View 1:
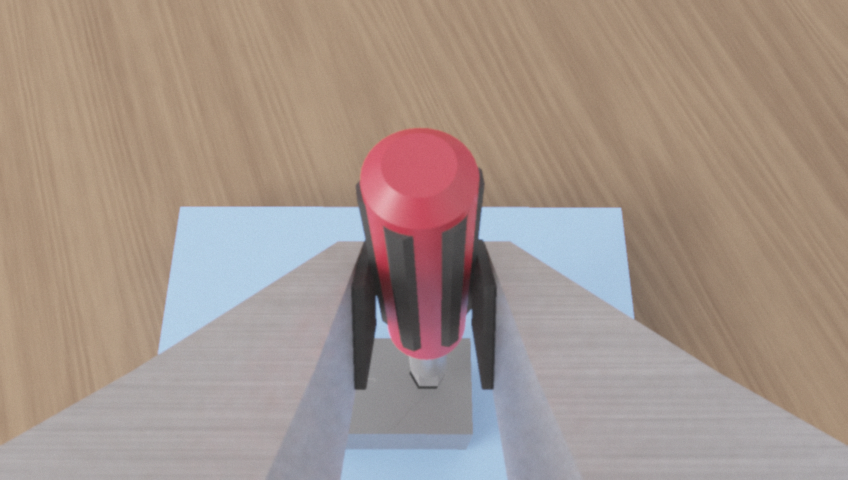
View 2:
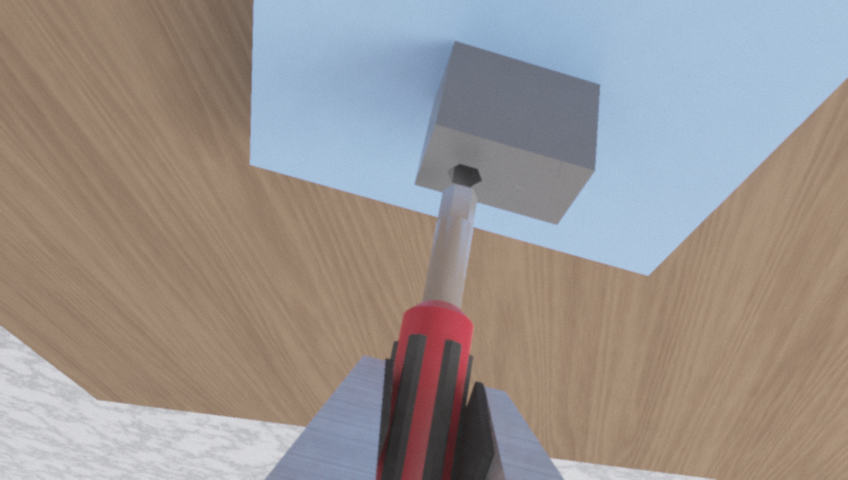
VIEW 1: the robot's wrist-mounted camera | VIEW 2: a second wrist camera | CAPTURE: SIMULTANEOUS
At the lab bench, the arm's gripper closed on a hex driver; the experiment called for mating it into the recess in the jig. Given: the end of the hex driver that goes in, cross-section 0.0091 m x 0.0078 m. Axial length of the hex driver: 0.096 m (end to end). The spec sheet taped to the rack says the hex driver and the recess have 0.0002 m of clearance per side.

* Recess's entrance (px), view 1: (427, 373)
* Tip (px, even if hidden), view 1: (428, 371)
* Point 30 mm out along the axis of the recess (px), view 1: (428, 342)
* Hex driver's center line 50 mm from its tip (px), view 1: (425, 295)
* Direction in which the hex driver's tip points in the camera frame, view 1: [0.02, 0.45, 0.89]
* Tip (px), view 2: (460, 192)
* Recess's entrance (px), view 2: (464, 175)
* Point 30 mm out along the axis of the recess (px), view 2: (445, 274)
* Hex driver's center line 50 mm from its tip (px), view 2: (427, 382)
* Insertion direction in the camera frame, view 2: [0.18, -0.82, 0.55]
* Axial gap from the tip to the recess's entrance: 6.4 mm
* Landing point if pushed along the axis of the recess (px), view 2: (464, 173)
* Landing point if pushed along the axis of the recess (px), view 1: (428, 376)
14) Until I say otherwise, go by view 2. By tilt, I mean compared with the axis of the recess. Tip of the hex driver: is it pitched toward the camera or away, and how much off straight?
Toward, 3°
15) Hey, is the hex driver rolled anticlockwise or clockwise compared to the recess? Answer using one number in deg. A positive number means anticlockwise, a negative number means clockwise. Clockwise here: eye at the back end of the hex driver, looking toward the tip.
0
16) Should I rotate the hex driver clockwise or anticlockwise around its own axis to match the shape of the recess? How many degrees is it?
0°
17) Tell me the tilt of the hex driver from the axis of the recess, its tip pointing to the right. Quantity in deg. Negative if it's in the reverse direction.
-1
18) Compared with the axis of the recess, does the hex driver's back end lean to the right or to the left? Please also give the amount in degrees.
Right, 1°
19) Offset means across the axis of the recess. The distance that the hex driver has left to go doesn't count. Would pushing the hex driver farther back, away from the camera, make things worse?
No
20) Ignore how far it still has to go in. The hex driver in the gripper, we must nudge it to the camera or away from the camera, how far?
Away from the camera, 1.0 mm.
